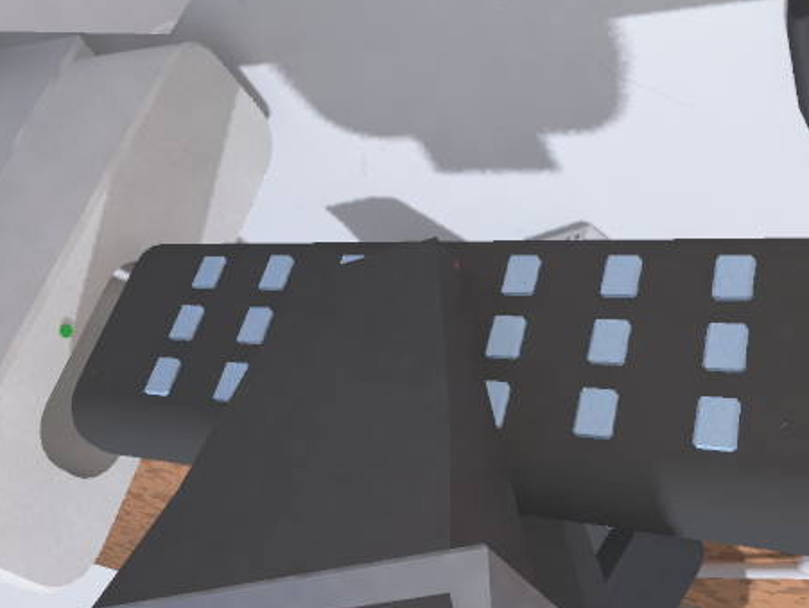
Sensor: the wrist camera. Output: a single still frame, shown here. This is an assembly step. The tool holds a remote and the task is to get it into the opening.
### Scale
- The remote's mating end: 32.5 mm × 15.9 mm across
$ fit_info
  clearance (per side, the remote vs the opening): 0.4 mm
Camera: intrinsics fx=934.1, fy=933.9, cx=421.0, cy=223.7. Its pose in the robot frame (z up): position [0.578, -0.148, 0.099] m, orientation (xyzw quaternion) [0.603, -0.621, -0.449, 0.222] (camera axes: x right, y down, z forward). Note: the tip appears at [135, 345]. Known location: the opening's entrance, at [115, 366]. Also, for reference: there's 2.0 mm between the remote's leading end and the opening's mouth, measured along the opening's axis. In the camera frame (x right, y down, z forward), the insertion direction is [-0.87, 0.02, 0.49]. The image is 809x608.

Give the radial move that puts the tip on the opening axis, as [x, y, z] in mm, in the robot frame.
[0.1, 0.0, 3.7]
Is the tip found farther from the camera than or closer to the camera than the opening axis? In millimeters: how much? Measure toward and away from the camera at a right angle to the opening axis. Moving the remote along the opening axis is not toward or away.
farther, 1.6 mm
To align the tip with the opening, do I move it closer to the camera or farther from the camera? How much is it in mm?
closer, 1.6 mm
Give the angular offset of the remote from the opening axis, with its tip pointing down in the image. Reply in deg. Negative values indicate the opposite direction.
0.0
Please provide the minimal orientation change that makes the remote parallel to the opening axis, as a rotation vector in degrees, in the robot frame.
[0, 0, 0]
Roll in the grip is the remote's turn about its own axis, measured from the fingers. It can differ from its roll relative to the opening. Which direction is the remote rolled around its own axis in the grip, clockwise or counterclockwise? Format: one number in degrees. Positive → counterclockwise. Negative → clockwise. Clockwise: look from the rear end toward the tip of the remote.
0.0
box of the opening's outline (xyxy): [40, 263, 179, 478]
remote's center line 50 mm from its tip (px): [419, 363]
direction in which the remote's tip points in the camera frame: [-0.87, 0.02, 0.49]
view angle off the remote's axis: 43.7 degrees
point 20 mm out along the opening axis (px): [215, 374]
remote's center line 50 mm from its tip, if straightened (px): [419, 363]
